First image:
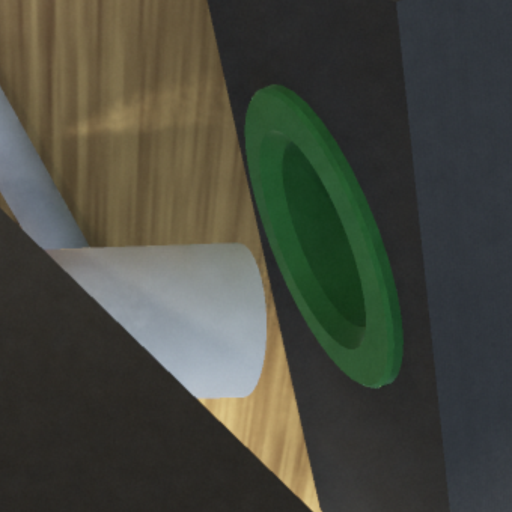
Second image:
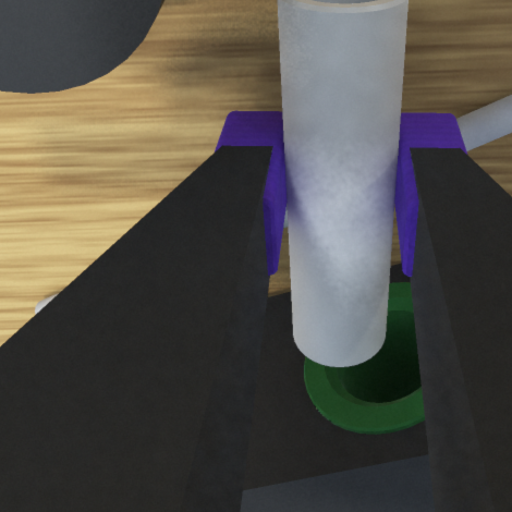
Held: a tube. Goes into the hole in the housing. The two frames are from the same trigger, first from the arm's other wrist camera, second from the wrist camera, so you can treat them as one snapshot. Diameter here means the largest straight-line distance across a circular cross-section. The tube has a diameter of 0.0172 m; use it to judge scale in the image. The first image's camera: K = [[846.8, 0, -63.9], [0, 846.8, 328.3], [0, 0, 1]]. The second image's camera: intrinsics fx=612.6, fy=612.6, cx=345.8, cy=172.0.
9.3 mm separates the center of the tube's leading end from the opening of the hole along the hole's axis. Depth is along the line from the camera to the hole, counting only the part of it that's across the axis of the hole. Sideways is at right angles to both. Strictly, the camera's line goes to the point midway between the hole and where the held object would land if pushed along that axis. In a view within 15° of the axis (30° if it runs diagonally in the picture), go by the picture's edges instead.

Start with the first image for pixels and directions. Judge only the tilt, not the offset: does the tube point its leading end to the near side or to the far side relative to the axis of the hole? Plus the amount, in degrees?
9° to the far side
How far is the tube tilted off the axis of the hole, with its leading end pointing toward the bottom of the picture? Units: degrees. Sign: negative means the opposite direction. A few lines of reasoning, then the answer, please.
Leading end at (238, 319)
10 mm back along its center line: (148, 322)
If it were straight, that would be at (151, 350)
The difference has a component of 27.5 px toward the top of the picture
At about 8.9 px/mm, that's 27.5 / 8.9 = 3.1 mm
Its tail end leans asin(3.1 / 10) = 18° that way, so its leading end points toward the bottom of the picture
Final answer: 18
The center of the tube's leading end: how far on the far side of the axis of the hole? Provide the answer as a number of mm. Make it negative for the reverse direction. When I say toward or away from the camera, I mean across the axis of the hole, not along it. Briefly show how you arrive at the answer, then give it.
The first image: leading end at (238, 319), hole at (308, 240)
The second image: leading end at (339, 329), hole at (384, 347)
Let g be the gap along the axis, d the offset away from the first image's camera, and s the offset downward in the first image
s ≈ 5.5 mm
In the first image it looks 9.6 mm out along the axis: 0.97 g + 0.26 d - 0.01 s = 9.6
In the second image it looks 6.5 mm out along the axis: 0.65 g + 0.72 d - 0.24 s = 6.5
Solving: g = 9.3 mm, d = 2.5 mm
Final answer: 2.5
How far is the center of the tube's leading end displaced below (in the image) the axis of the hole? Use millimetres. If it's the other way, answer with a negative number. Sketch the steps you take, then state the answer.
Leading end at (238, 319), hole at (308, 240)
Gap along the axis ≈ 9.3 mm
Pushed straight in, it lands at (321, 290)
Its miss has a component of 51.1 px toward the bottom of the picture
Scale that way ≈ 9.22 px/mm
Offset = 51.1 / 9.22 = 5.5 mm
Final answer: 5.5
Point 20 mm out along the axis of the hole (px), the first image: (129, 306)
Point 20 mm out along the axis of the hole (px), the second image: (350, 278)
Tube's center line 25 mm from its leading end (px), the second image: (340, 222)
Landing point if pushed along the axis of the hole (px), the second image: (355, 359)
